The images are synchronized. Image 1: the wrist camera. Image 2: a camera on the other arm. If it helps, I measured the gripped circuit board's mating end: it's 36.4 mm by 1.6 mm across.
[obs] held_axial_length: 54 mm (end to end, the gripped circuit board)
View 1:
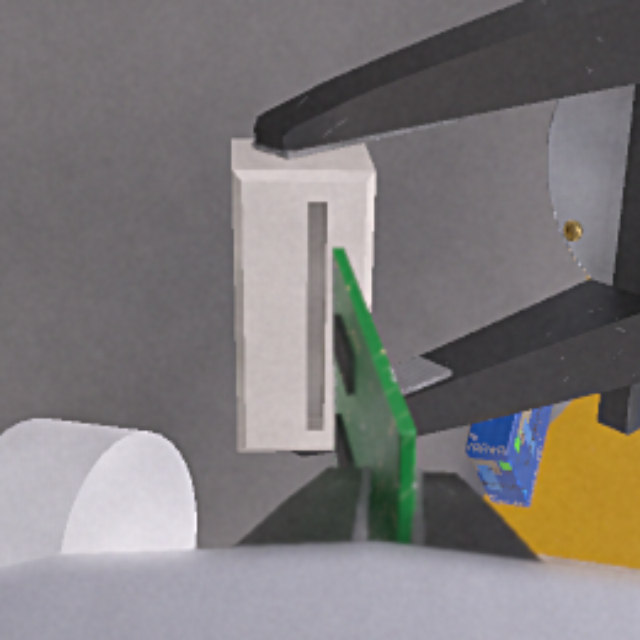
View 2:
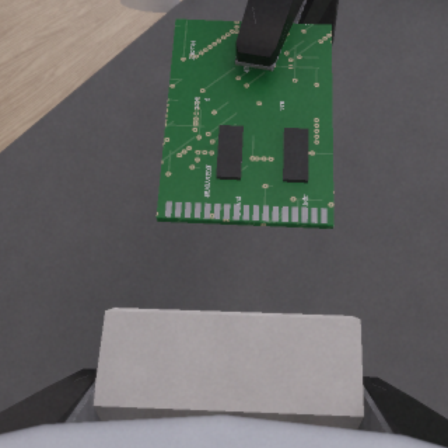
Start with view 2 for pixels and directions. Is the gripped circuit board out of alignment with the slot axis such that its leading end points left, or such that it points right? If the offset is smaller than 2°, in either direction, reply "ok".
ok

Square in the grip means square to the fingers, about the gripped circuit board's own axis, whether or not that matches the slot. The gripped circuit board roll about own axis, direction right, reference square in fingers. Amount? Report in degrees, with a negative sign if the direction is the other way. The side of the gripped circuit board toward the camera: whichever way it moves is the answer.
1

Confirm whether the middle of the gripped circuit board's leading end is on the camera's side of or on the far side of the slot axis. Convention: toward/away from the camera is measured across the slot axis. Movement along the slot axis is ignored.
camera's side

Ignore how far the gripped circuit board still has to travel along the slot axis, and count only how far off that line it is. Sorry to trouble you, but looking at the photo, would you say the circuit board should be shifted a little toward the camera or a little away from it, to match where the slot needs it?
away

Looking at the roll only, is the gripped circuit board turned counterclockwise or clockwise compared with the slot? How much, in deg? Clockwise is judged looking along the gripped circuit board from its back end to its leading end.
1° counterclockwise
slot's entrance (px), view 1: (316,321)
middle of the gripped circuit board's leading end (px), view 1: (338,373)
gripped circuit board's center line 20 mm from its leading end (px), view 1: (358,439)
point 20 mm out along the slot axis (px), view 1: (325,374)
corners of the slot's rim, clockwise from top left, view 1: (307,202), (327,202), (323,430), (305,430)
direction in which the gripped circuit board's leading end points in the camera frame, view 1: [-0.16, -0.47, 0.87]
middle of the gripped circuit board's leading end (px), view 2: (244,223)
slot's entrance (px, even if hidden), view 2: (232,328)
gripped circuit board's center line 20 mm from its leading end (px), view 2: (248,143)
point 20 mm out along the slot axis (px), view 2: (237,241)
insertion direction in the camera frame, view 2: [-0.05, 0.91, -0.41]
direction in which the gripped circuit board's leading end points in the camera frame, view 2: [-0.05, 0.93, -0.37]
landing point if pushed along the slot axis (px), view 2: (240,325)
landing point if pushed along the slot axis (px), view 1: (326,312)

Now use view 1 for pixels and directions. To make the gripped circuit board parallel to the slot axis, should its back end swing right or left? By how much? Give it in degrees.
2° left

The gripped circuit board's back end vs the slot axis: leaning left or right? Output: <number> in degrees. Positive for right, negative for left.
2
